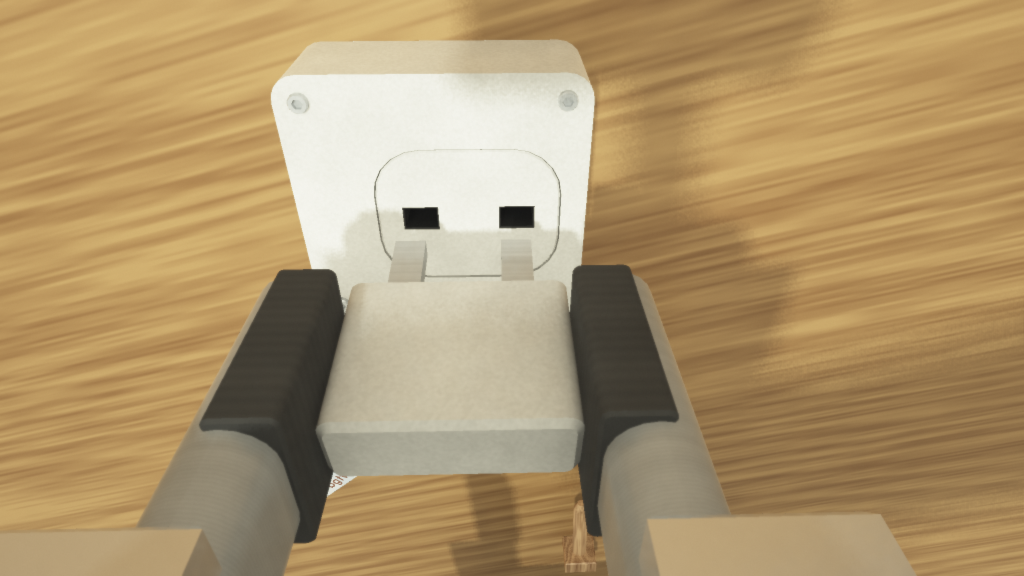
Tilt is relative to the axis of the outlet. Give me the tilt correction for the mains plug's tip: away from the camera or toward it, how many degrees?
Away from the camera, 5°
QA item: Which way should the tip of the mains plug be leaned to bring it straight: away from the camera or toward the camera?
The tip should be leaned 5° away from the camera.
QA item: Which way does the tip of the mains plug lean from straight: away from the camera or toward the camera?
The tip leans 5° toward the camera.
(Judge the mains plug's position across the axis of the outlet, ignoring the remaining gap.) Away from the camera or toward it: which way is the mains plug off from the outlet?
toward
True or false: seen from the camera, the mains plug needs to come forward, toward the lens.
False
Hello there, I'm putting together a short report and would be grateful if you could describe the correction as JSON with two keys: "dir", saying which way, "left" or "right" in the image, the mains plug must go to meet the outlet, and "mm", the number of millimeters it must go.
{"dir": "right", "mm": 0.7}
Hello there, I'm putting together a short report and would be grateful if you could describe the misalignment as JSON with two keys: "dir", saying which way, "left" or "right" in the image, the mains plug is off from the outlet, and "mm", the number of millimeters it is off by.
{"dir": "left", "mm": 0.7}
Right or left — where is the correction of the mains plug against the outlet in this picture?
Right
